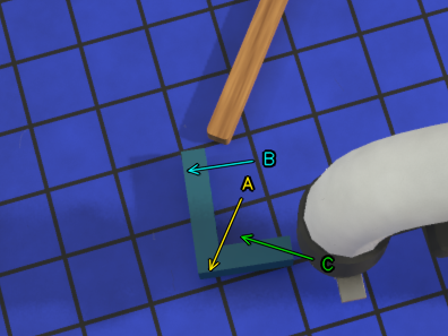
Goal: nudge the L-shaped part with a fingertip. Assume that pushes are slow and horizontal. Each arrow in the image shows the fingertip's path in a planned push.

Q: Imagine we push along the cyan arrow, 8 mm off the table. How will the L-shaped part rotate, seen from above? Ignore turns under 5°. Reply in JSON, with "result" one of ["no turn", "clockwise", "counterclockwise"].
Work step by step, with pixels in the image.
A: The push goes from (253, 161) to (189, 170).
In the image, it goes mostly left.
The center of mass is at (221, 229).
The push's line passes above the center of mass.
Pushing left, above the center of mass, turns it counterclockwise.
Answer: {"result": "counterclockwise"}
